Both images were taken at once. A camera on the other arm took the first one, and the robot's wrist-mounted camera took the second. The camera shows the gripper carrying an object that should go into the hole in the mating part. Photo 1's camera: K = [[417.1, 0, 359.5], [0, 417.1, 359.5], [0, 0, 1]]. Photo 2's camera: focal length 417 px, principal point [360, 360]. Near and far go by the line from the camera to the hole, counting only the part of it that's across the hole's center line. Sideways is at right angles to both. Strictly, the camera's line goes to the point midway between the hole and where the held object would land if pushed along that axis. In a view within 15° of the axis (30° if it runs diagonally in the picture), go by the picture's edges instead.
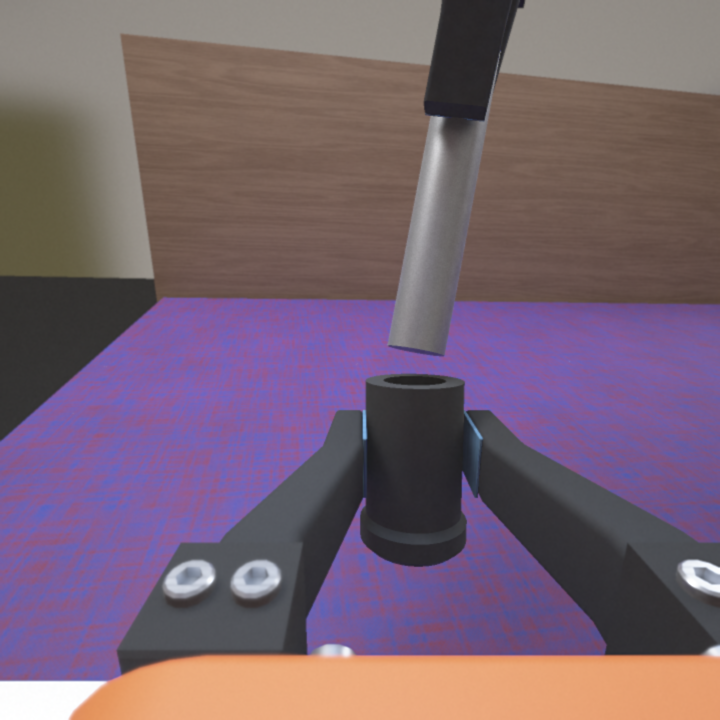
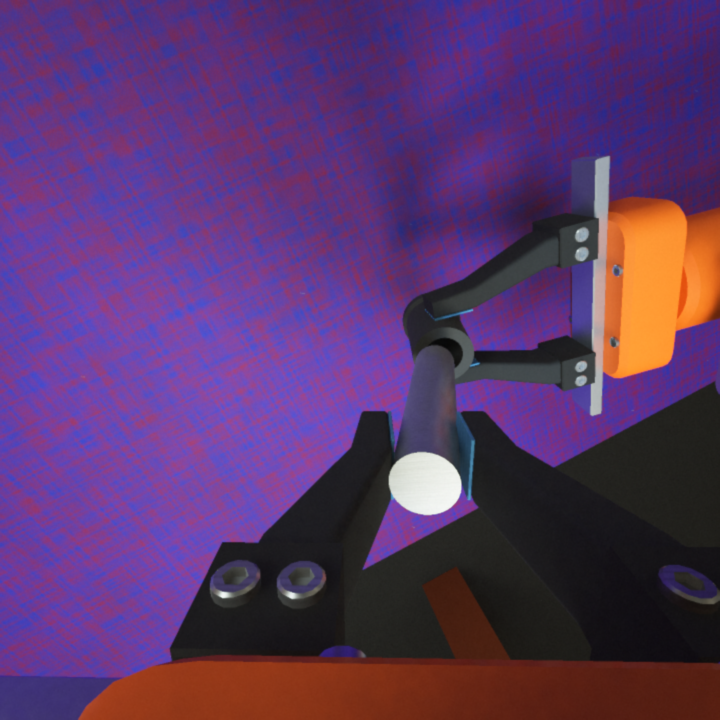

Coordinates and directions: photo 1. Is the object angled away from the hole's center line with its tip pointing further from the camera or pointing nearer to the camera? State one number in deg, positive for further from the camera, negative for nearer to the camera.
-9
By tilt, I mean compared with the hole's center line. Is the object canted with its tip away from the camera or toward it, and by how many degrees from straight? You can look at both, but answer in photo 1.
Tip toward the camera, 9°
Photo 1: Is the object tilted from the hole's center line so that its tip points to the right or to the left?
Left
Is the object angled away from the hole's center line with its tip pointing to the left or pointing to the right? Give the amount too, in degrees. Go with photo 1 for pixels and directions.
10° left
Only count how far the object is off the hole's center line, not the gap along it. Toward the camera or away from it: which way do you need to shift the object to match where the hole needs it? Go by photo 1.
Toward
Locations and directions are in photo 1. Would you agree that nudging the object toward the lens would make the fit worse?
No
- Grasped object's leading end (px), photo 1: [415, 350]
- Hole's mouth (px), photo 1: [414, 380]
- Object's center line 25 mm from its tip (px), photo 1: [432, 263]
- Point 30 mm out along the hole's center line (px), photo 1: [416, 266]
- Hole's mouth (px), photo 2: [443, 355]
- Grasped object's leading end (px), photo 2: [434, 363]
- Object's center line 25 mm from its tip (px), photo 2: [432, 385]
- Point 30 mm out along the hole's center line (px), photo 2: [456, 391]
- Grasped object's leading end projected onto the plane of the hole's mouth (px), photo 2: [432, 355]
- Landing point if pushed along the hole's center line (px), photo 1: [415, 377]
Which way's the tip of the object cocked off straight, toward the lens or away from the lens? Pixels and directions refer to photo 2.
Away
